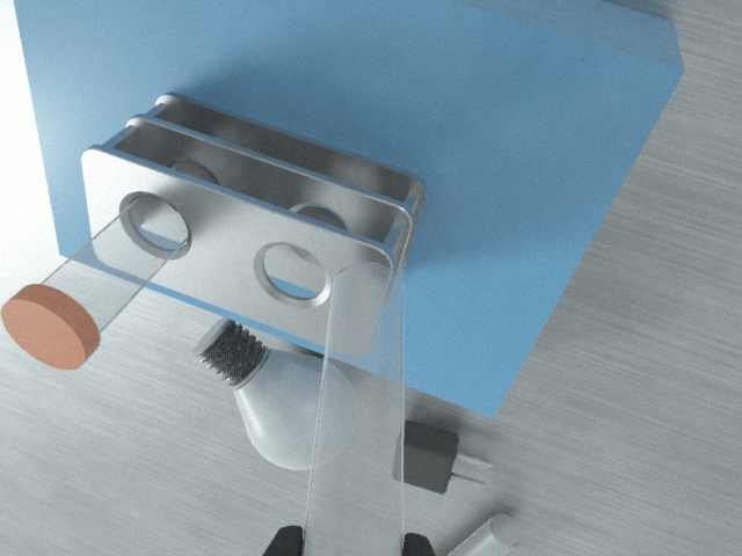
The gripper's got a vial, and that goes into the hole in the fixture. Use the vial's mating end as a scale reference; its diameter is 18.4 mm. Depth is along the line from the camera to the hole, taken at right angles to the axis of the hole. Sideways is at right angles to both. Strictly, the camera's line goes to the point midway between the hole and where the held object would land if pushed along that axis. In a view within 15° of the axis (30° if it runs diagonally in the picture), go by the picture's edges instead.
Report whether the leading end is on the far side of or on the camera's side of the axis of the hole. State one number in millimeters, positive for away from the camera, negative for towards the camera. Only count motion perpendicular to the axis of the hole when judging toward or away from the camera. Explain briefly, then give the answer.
Leading end at x=368, y=285, hole at x=291, y=276
Gap along the axis ≈ 6.5 mm
Pushed straight in, it lands at x=376, y=270
Its miss has a component of 47.3 px towards the camera
Scale that way ≈ 2.67 px/mm
Offset = 47.3 / 2.67 = 17.7 mm
=> -17.7
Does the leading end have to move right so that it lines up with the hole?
No
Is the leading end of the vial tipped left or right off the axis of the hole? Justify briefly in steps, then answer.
Leading end at x=368, y=285
50 mm back along its center line: x=357, y=465
If it were straight, that would be at x=293, y=438
The difference has a component of 69.9 px right
At about 5.0 px/mm, that's 69.9 / 5.0 = 14.0 mm
Its tail end leans asin(14.0 / 50) = 16° that way, so its leading end points left
=> Left
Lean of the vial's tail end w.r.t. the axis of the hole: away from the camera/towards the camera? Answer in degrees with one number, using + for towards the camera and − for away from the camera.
0
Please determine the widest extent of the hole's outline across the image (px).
69
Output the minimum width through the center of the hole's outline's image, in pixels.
48
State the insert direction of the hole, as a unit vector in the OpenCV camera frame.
[0.30, -0.60, 0.74]
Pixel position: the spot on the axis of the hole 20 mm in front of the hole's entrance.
x=261, y=322
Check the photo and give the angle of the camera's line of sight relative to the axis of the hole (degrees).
45
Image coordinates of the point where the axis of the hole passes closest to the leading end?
x=282, y=290
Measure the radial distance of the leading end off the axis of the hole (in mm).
26.1
